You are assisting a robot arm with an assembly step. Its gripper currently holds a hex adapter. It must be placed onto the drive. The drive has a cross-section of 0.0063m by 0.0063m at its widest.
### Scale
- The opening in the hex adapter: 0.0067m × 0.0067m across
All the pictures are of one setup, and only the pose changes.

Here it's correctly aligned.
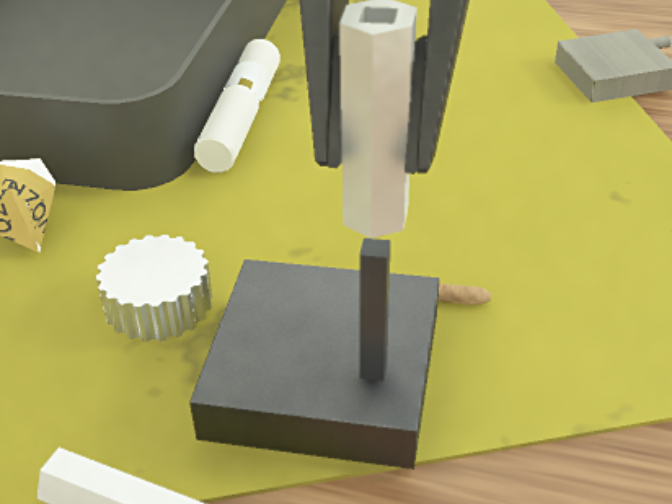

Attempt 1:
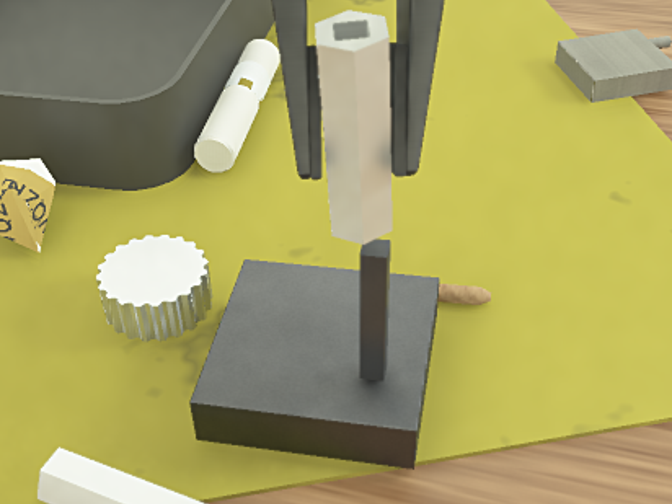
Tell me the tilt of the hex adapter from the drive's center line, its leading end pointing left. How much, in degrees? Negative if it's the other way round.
-2
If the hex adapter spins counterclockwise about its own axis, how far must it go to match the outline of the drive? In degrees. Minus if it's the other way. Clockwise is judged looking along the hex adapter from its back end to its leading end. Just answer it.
-13
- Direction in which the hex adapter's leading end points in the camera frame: [0.10, 0.68, 0.72]

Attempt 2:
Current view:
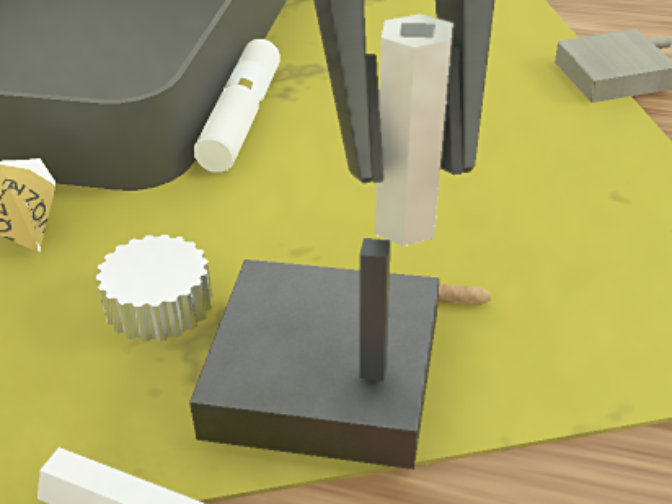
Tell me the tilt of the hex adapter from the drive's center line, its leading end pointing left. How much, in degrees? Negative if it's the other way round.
1
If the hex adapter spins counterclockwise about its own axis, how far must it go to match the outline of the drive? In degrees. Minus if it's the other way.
-3
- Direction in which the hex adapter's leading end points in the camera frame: [0.04, 0.74, 0.67]

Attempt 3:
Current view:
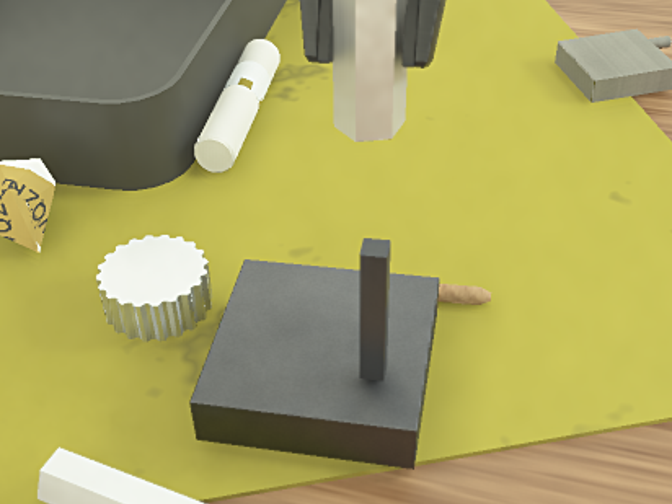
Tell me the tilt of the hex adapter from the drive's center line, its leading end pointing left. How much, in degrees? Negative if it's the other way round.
0
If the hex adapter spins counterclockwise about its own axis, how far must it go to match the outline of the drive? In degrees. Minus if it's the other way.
14
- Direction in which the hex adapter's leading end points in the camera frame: [0.06, 0.72, 0.69]
